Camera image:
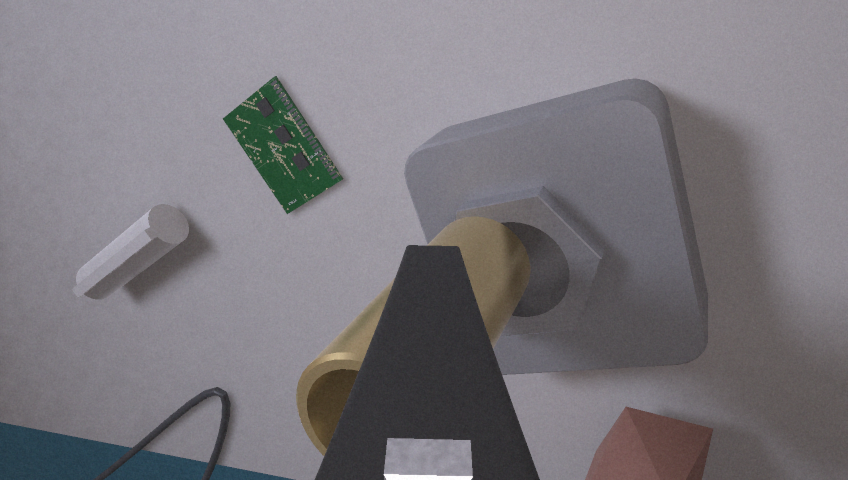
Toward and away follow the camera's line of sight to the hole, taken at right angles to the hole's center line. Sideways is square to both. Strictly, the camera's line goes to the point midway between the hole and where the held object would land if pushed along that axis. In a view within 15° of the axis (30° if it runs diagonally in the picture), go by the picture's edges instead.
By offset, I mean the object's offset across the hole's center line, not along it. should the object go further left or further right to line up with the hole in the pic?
further right
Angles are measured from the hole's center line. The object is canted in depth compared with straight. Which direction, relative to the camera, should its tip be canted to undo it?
Toward the camera
